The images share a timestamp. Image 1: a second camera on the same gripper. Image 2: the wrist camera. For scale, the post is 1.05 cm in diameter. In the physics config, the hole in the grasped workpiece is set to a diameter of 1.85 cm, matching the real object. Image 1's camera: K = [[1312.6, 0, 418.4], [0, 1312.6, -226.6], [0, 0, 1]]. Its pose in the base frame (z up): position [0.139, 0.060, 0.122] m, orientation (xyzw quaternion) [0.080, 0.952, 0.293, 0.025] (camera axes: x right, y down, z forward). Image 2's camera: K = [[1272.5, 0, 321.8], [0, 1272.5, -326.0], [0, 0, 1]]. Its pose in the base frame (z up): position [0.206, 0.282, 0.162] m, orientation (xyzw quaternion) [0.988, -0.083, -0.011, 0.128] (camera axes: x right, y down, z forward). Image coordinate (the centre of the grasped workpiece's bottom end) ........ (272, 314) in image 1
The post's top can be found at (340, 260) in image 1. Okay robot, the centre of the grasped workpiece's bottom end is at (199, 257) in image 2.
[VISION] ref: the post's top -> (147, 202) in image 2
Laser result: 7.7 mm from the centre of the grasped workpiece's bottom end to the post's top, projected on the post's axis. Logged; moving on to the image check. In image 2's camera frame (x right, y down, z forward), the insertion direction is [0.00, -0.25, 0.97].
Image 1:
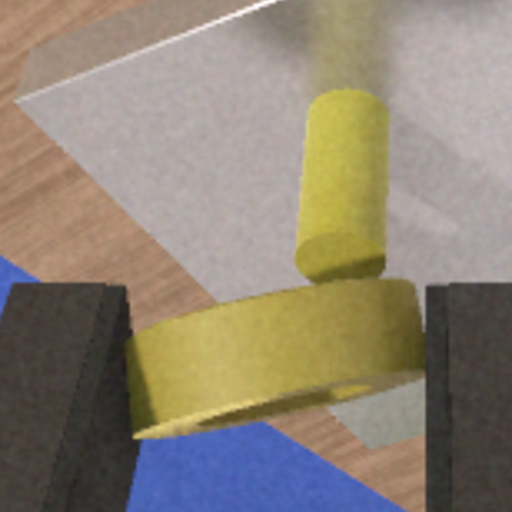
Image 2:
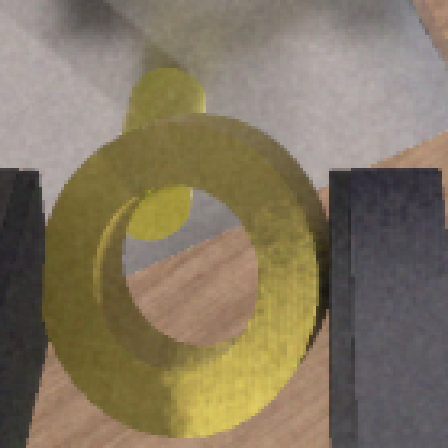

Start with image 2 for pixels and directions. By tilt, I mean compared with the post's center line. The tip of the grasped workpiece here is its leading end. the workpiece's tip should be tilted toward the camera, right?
yes
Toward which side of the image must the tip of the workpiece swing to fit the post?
Left
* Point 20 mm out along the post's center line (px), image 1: (330, 433)
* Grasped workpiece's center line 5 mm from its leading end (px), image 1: (279, 363)
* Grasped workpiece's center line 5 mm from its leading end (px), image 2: (186, 267)
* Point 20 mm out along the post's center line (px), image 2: (122, 327)
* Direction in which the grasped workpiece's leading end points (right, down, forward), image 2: [0.20, 0.21, 0.96]
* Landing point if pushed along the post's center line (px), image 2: (205, 212)
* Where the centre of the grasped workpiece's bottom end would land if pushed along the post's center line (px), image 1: (278, 252)
